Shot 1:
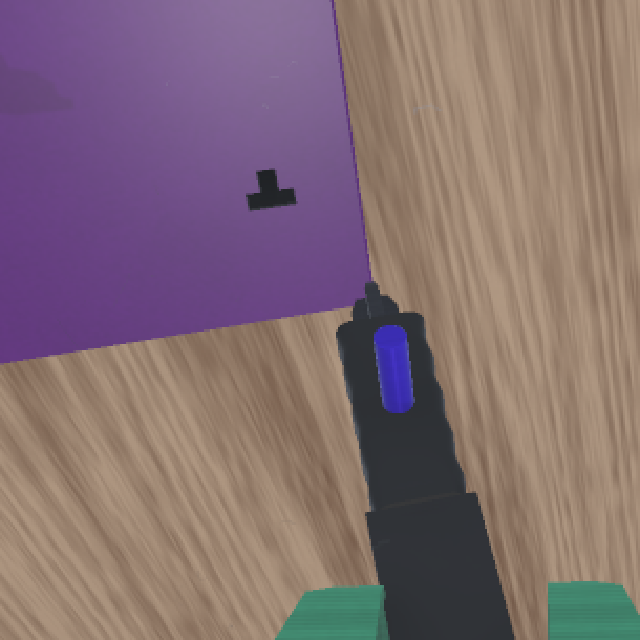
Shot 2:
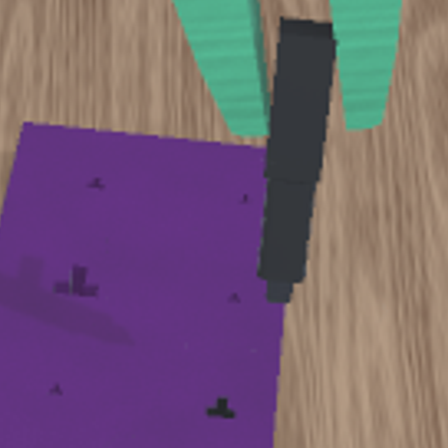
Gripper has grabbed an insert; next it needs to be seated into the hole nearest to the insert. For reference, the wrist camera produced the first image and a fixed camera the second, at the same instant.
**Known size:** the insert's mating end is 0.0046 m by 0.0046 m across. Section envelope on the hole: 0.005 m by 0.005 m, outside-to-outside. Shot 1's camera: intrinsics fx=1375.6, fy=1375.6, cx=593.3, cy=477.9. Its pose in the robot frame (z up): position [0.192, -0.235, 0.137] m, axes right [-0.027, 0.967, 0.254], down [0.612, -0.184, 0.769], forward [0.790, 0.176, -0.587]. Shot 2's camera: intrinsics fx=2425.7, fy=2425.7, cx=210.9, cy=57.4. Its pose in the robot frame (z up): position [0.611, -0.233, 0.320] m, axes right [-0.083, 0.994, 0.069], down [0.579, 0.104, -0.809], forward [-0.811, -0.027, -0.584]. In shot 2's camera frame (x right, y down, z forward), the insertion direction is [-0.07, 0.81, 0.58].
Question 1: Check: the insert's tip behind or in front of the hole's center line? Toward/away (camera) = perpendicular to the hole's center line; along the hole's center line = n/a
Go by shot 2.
Behind

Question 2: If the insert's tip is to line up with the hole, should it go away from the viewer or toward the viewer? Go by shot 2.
Toward

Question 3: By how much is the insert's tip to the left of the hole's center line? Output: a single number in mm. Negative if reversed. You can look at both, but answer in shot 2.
-8.0

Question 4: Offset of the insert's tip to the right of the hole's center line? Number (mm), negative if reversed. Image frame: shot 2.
8.0
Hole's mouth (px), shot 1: (269, 188)
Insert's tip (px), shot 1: (371, 293)
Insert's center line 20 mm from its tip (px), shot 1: (406, 446)
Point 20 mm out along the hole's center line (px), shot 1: (291, 315)
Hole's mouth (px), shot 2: (221, 407)
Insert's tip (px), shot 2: (278, 297)
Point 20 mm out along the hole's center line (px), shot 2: (229, 324)
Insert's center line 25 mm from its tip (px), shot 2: (290, 186)
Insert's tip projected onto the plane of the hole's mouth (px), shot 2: (267, 394)
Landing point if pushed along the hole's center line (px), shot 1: (337, 144)
